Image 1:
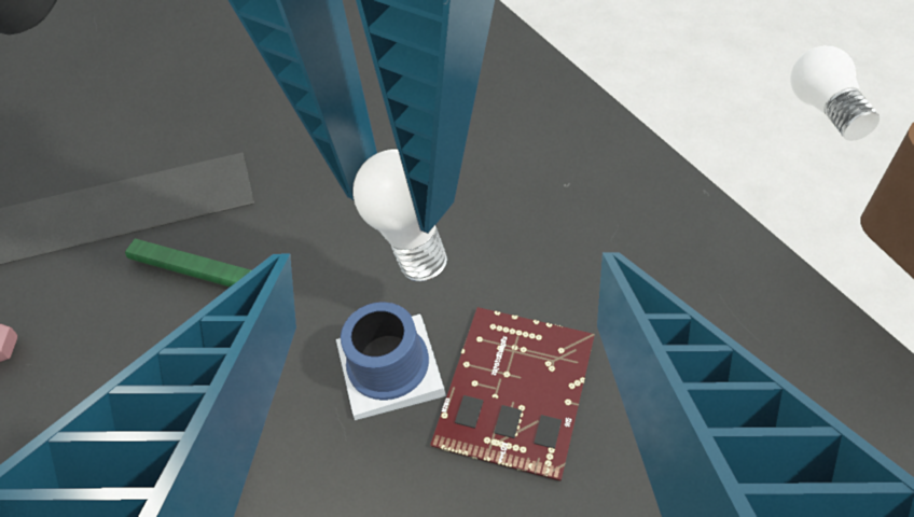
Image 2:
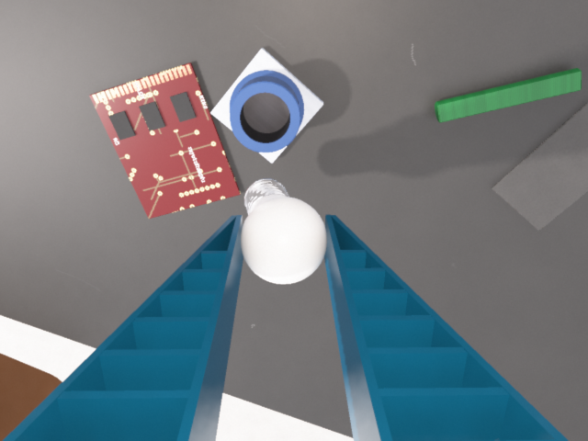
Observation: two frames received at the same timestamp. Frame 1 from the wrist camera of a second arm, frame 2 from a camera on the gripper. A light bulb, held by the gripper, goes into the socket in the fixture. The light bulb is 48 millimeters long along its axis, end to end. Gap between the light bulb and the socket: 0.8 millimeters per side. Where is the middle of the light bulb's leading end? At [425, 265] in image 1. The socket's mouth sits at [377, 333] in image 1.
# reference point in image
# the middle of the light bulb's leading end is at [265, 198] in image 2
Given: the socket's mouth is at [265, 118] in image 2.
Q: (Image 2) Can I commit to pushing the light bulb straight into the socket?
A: Not yet. Tilt the light bulb's rear end 12° left, pivoting on its leading end. Move the light bulb 3.9 mm left and 29.3 mm toward the camera. Then guide it straight in.

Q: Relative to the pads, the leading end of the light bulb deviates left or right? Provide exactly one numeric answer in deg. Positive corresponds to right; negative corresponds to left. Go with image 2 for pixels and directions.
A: -11
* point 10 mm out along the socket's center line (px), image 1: [372, 317]
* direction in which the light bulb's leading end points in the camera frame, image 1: [0.25, 0.69, 0.68]
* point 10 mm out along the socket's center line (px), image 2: [264, 124]
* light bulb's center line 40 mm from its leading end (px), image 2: [287, 247]
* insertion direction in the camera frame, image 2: [-0.01, -0.39, 0.92]
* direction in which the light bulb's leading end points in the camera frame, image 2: [-0.21, -0.42, 0.88]
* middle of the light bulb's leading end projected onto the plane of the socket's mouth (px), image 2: [266, 194]
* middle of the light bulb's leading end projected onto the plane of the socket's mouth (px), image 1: [426, 272]

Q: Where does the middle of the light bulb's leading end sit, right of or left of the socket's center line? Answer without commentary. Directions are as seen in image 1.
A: right
